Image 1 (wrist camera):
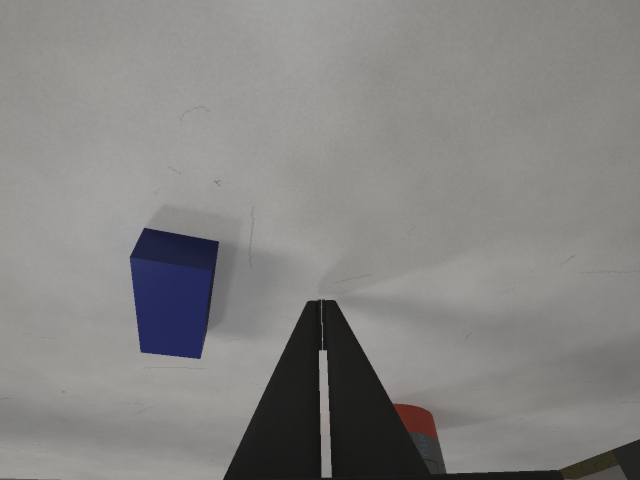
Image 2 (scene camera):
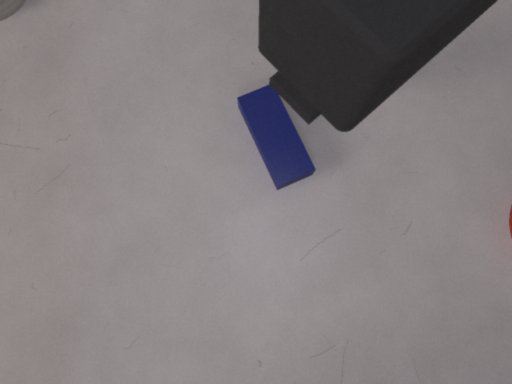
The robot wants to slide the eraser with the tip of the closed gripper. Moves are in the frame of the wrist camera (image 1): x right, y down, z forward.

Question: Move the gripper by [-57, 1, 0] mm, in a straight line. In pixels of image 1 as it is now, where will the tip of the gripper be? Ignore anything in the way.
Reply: [162, 308]

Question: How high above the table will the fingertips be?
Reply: 4 mm

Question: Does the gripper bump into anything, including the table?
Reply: Yes.

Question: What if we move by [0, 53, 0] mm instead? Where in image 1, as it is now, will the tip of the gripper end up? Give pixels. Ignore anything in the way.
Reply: [321, 450]
